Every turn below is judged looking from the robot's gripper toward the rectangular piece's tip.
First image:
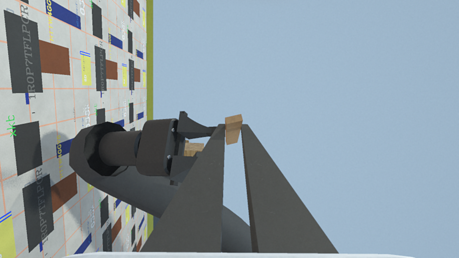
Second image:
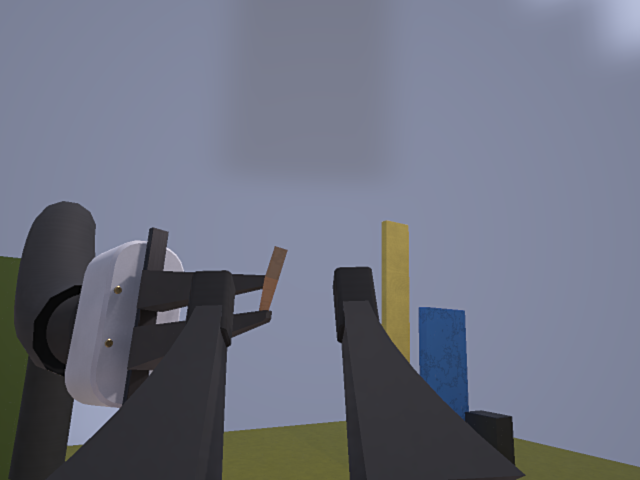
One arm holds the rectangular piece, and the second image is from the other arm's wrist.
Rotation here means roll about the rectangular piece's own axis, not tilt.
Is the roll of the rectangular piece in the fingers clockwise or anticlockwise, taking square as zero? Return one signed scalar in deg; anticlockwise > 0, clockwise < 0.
14
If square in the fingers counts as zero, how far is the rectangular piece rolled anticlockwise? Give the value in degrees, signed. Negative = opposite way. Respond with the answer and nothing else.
14
